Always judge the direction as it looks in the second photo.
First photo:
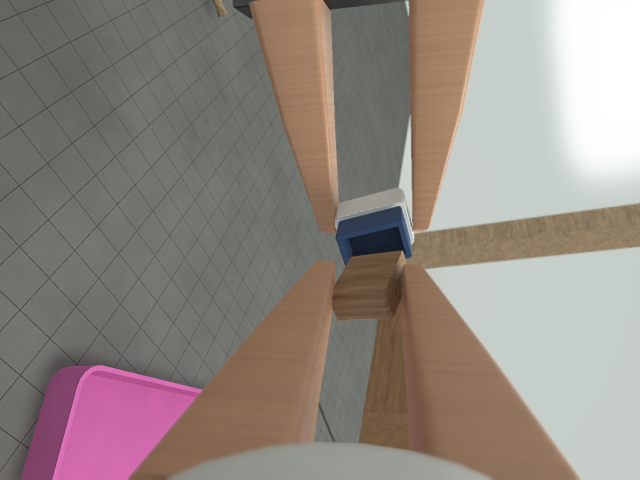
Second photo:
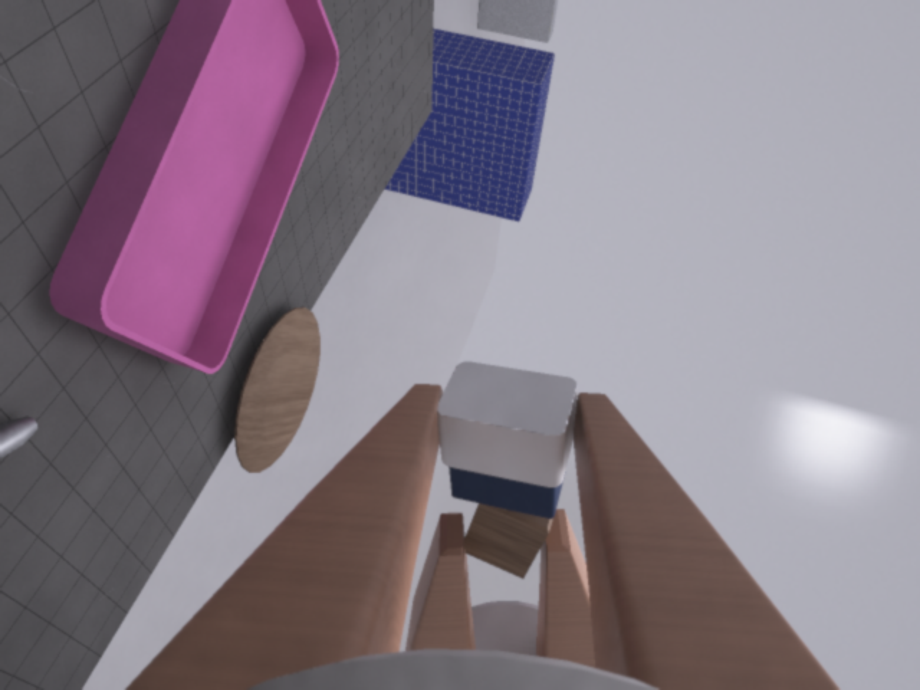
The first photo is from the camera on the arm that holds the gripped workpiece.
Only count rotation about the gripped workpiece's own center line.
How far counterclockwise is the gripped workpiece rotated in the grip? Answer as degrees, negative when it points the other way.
-20
